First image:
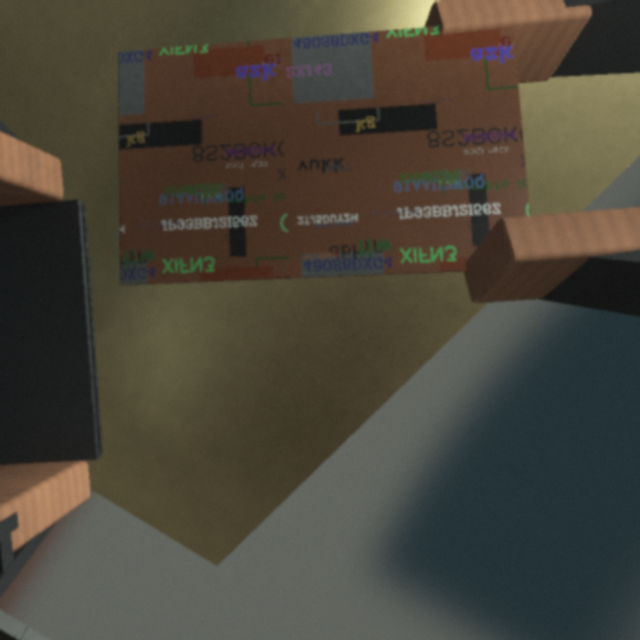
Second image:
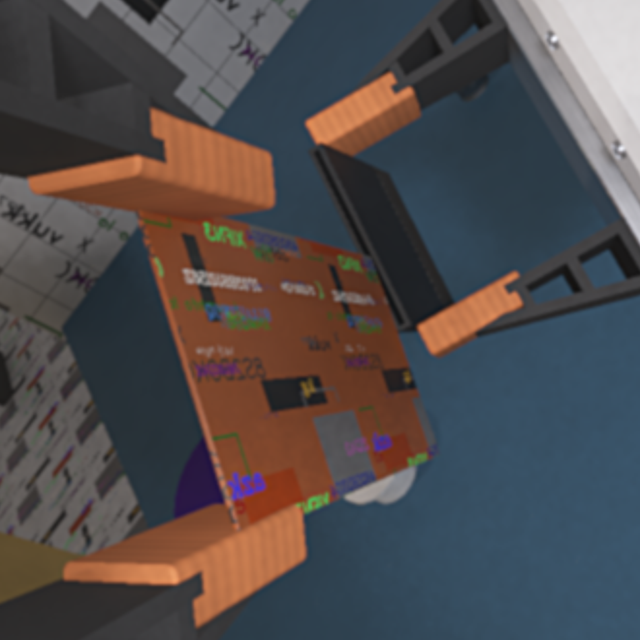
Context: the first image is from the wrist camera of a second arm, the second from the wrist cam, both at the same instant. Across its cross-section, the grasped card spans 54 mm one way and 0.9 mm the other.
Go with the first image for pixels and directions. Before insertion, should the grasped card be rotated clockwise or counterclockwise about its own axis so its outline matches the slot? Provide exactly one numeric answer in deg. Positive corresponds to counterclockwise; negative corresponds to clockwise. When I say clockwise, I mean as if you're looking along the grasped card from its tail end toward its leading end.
7
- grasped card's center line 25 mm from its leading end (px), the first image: (231, 159)
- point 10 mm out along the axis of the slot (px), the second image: (341, 232)
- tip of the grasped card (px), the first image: (119, 166)

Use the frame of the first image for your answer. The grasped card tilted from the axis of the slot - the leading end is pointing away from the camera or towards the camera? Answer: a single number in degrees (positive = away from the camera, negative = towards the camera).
1
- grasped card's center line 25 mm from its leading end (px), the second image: (362, 356)
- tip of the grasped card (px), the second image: (403, 354)
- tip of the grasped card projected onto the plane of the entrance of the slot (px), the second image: (416, 352)
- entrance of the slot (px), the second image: (358, 235)
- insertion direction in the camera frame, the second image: [0.33, -0.03, 0.94]
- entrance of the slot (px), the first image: (92, 329)

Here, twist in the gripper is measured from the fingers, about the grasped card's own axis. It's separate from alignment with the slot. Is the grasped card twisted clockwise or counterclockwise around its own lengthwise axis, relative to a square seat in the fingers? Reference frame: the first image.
counterclockwise
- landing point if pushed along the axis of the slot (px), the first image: (80, 169)
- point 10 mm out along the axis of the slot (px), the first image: (135, 326)
